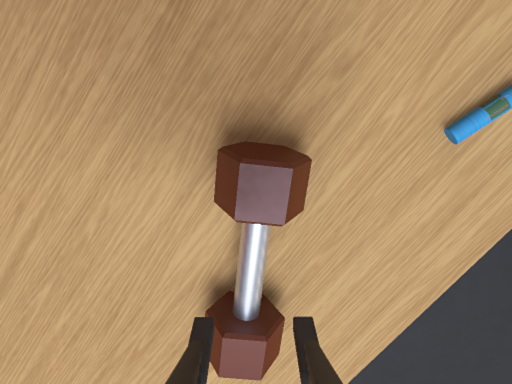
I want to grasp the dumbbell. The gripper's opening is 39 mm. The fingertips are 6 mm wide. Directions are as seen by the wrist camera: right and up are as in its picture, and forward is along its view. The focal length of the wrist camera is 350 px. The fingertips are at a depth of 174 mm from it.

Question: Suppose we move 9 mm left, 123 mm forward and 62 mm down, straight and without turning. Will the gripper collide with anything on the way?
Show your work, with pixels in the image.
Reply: Path of the gripper's tip: (253, 323) to (244, 342)
Height above the table: 150 mm to 55 mm
After 130 mm, a finger hits the dumbbell at (220, 344).
Answer: Yes.

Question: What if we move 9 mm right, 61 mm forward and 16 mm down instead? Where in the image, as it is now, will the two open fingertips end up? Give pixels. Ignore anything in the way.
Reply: (238, 312) and (296, 312)

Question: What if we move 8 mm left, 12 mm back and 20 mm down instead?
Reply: (195, 375) and (279, 375)

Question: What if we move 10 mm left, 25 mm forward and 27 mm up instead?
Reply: (202, 259) and (270, 259)

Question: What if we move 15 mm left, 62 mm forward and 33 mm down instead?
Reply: (202, 337) and (260, 337)
